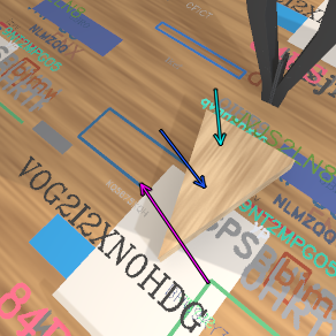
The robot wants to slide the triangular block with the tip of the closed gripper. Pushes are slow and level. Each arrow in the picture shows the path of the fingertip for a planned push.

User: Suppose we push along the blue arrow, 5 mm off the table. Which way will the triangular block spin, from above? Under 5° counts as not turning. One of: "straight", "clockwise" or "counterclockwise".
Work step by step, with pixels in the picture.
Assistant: The push goes from (160, 130) to (204, 186).
In the picture, it goes mostly down.
The center of mass is at (221, 174).
The push's line passes left of the center of mass.
Pushing down, left of the center of mass, turns it counterclockwise.
Answer: counterclockwise
